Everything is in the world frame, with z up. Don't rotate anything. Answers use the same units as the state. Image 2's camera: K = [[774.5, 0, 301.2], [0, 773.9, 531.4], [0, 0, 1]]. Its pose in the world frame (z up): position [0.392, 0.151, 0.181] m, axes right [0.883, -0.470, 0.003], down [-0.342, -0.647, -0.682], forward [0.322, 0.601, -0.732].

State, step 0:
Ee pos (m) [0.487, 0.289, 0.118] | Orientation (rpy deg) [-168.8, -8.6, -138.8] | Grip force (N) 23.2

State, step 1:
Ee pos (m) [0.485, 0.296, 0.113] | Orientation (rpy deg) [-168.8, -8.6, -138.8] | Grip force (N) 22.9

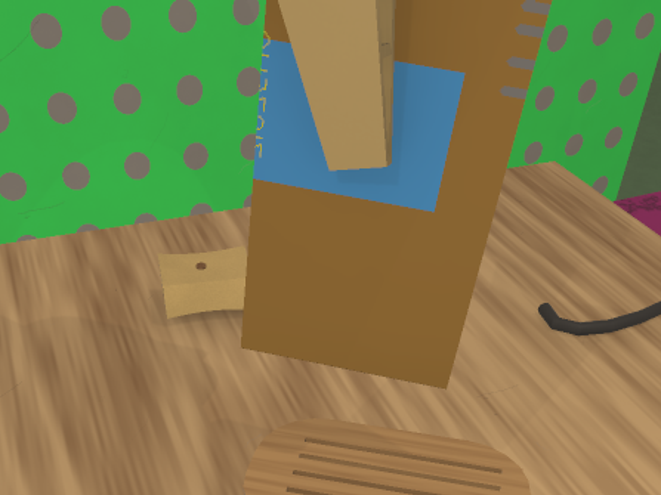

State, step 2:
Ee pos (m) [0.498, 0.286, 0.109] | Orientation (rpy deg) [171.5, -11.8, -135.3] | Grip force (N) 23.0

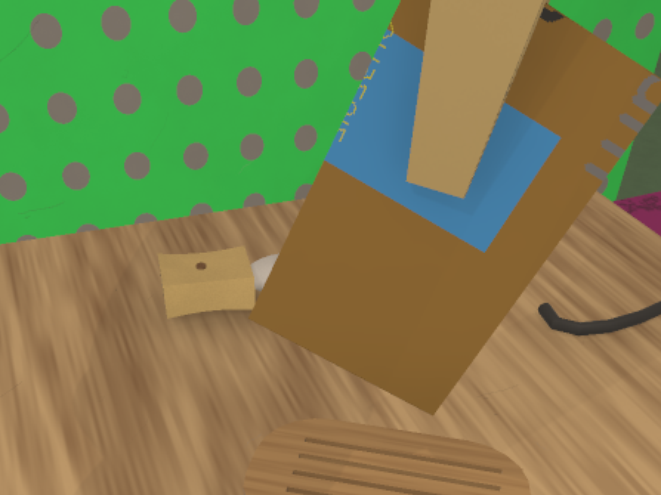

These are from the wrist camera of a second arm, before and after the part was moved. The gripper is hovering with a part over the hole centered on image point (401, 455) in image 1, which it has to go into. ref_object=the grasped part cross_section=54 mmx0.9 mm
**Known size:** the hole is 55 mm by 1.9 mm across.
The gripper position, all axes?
[0.498, 0.286, 0.109]
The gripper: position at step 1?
[0.485, 0.296, 0.113]
